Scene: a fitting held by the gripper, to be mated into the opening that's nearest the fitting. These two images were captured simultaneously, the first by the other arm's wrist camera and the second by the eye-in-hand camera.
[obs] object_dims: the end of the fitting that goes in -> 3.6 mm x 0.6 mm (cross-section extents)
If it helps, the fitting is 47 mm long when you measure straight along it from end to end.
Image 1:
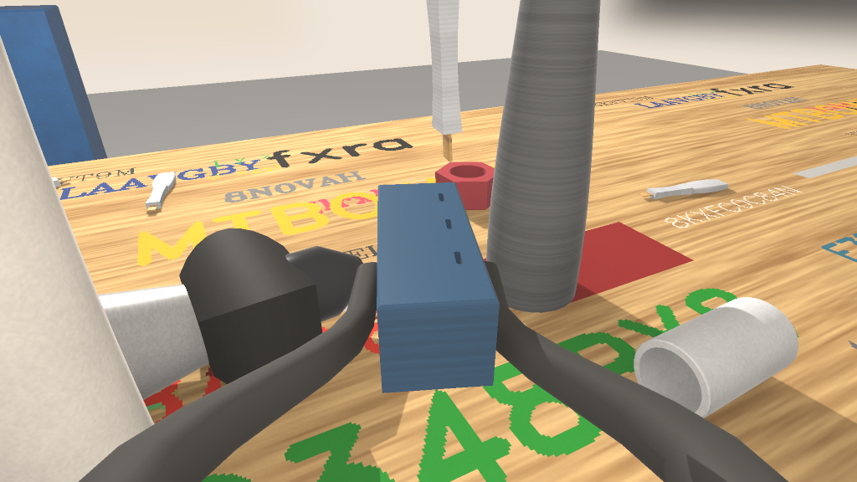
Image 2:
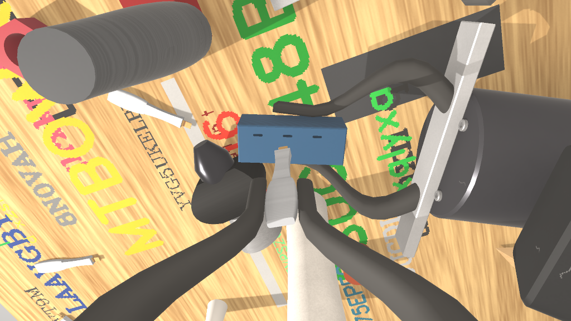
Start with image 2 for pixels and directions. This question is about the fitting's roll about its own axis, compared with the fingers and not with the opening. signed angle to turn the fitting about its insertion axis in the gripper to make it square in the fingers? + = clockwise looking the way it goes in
+12°

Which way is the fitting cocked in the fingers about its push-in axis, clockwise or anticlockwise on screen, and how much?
anticlockwise, 12°

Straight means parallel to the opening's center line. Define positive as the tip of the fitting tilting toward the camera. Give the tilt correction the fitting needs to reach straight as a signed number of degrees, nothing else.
-3

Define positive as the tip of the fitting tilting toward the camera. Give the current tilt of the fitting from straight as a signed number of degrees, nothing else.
3

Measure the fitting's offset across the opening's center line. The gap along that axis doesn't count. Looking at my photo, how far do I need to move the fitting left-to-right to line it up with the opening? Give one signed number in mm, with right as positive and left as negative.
+1.7 mm

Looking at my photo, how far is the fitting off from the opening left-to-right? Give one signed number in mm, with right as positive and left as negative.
-1.7 mm

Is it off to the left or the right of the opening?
left

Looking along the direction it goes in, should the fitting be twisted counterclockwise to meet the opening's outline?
No.
